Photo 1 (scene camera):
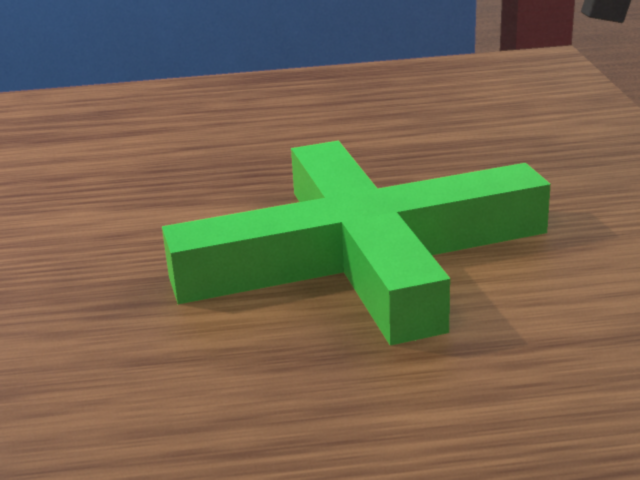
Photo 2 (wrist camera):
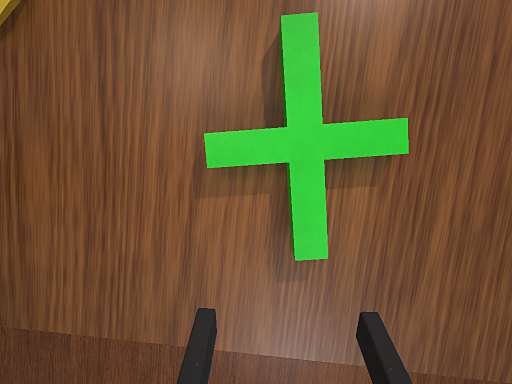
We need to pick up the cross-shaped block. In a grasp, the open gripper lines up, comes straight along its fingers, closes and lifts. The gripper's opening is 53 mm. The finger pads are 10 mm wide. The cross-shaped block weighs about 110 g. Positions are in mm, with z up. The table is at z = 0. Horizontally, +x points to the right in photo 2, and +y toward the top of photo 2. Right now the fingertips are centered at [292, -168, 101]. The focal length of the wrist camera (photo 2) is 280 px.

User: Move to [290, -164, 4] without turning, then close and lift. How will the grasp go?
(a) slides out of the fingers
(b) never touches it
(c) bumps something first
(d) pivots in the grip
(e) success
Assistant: c
